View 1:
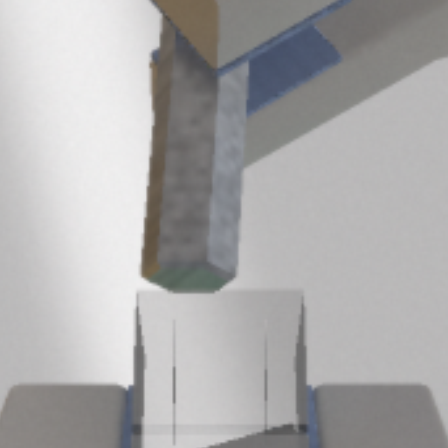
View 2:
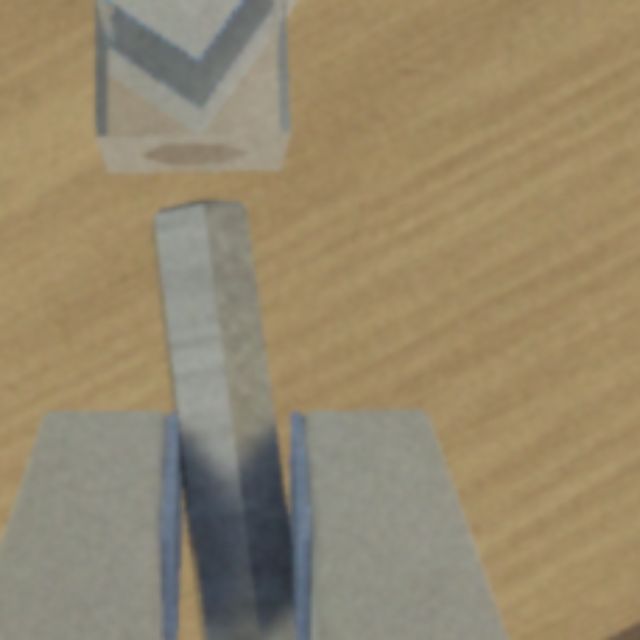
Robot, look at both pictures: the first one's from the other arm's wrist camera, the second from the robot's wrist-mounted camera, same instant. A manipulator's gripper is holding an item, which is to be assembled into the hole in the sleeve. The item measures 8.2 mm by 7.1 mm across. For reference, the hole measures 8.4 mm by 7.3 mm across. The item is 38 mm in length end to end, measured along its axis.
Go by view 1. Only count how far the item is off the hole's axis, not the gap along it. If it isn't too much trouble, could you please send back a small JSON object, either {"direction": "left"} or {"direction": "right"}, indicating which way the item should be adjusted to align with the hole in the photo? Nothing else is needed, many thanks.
{"direction": "right"}
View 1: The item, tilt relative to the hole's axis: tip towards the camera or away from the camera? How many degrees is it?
Away, 6°
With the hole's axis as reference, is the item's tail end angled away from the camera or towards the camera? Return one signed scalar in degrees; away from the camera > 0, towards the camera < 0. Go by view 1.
-6
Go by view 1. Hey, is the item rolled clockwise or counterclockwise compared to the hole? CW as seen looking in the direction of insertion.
Counterclockwise
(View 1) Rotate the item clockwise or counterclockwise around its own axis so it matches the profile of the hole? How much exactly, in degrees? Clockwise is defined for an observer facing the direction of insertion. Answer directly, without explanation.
Clockwise, 23°
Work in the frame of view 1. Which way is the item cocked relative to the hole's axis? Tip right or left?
Left
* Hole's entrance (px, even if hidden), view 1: (220, 325)
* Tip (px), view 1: (187, 281)
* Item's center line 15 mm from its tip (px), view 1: (199, 118)
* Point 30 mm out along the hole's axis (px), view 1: (220, 25)
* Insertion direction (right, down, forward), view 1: [0.00, 0.87, -0.49]
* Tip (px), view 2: (196, 211)
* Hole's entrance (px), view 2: (194, 154)
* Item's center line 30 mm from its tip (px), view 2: (248, 608)
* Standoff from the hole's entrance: 4 mm
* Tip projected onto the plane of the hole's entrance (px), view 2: (195, 161)
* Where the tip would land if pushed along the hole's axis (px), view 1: (187, 325)
